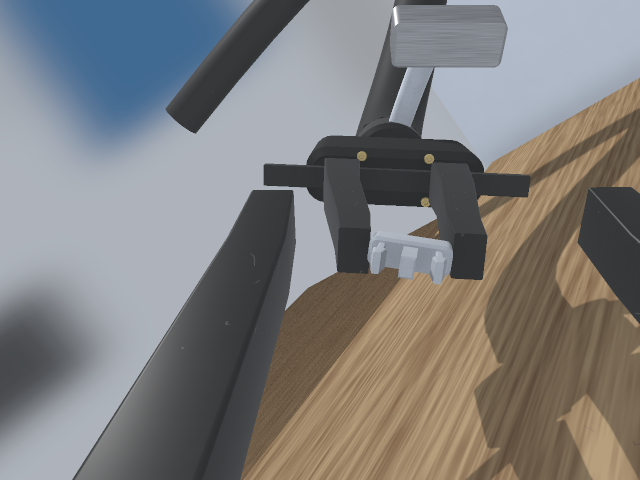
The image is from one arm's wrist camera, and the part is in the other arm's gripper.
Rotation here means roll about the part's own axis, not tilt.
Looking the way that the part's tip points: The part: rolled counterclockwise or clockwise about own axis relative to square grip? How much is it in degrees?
counterclockwise, 5 deg
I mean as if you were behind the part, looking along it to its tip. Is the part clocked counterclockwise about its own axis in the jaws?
yes
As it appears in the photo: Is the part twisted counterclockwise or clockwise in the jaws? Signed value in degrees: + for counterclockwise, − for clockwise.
-5
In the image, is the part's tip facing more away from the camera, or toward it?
toward
